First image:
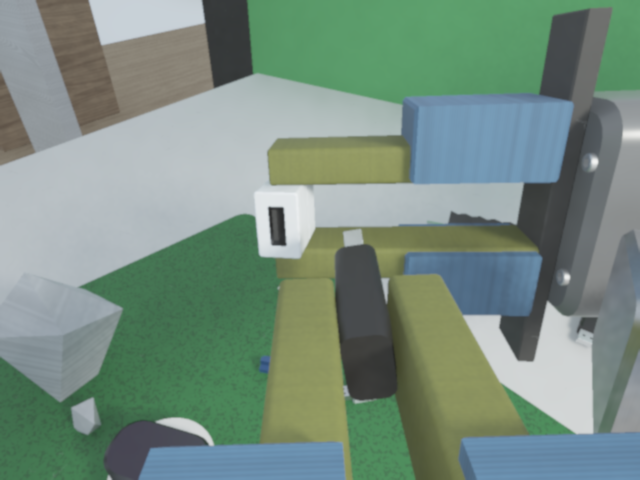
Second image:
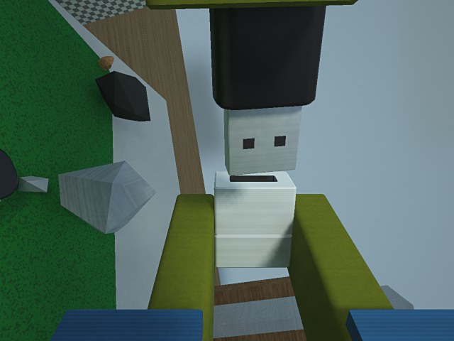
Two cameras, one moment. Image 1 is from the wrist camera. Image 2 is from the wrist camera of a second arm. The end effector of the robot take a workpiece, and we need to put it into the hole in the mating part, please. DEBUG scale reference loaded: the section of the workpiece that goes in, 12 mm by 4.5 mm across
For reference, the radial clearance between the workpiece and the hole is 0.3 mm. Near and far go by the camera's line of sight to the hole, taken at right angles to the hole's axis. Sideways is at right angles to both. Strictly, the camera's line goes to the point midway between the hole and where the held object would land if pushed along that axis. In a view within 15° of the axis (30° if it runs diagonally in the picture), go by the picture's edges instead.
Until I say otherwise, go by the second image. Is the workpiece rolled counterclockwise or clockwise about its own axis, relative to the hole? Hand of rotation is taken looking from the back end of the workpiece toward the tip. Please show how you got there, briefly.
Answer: Across its tip, its midline runs from (226, 170) to (291, 164)
Matched to the hole, that would run from (226, 168) to (293, 166)
So it's rolled about 8° counterclockwise
Answer: Counterclockwise
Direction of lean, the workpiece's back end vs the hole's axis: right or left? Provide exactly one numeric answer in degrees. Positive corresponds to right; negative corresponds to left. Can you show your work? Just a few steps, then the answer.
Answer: Tip at (259, 167)
20 mm back along its center line: (264, 46)
If it were straight, that would be at (264, 46)
The difference has a component of 0.9 px left
At about 6.6 px/mm, that's 0.9 / 6.6 = 0.1 mm
Its back end leans asin(0.1 / 20) = 0° that way
Answer: 0
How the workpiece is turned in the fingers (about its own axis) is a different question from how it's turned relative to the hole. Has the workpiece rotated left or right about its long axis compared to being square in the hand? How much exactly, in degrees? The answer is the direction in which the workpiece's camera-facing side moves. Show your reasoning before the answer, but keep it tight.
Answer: Across its tip, its midline runs from (226, 170) to (291, 164)
Square in the fingers, that would run from (226, 168) to (293, 166)
So it's rolled about 8° right
Answer: 8° right
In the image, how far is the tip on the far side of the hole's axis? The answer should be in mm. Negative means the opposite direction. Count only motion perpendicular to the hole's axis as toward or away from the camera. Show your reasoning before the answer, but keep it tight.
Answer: The second image: tip at (259, 167), hole at (253, 178)
The first image: tip at (355, 250), hole at (277, 226)
Let g be the gap along the axis, d the offset away from the second image's camera, and s the offset to the right in the second image
s ≈ 1.3 mm
In the second image it looks 2.0 mm out along the axis: 0.94 g + 0.34 d = 2.0
In the first image it looks 20.1 mm across the axis (right is positive): -0.87 d - 0.5 s = 20.1
Solving: g = 10.8 mm, d = -23.9 mm
Answer: -23.9
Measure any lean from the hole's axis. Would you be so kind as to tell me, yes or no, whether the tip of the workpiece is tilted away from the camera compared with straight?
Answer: Yes
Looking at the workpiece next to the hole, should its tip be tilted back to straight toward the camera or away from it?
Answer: Its tip should be tilted back toward the camera.
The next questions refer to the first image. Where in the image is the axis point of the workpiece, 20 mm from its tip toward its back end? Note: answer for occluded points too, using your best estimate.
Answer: (360, 291)
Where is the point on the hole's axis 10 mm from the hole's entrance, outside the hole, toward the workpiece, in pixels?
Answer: (267, 240)
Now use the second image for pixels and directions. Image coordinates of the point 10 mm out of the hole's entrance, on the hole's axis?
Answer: (254, 141)
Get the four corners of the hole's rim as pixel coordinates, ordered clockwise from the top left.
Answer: (229, 175), (274, 175), (278, 181), (229, 181)
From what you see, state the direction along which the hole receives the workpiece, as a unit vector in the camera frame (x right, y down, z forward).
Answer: [0.00, 0.94, 0.33]
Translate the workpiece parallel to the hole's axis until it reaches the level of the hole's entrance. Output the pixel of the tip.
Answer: (257, 221)
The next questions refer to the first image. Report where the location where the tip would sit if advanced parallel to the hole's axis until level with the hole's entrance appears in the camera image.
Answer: (359, 234)
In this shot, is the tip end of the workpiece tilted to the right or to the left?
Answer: It's tilted to the left.
